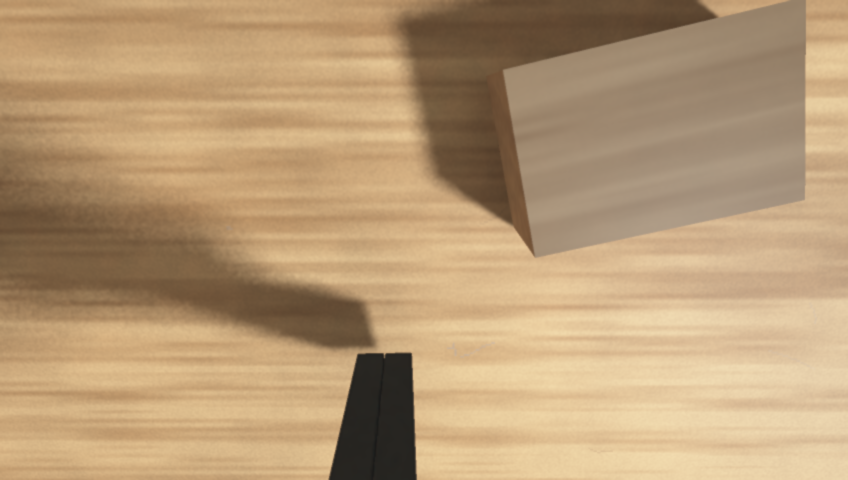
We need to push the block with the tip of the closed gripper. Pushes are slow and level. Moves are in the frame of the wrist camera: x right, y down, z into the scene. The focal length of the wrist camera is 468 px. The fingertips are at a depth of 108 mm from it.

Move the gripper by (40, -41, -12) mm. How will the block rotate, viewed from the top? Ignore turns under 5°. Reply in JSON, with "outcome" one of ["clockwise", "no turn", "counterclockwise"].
{"outcome": "no turn"}

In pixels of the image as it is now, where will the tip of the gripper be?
(577, 188)
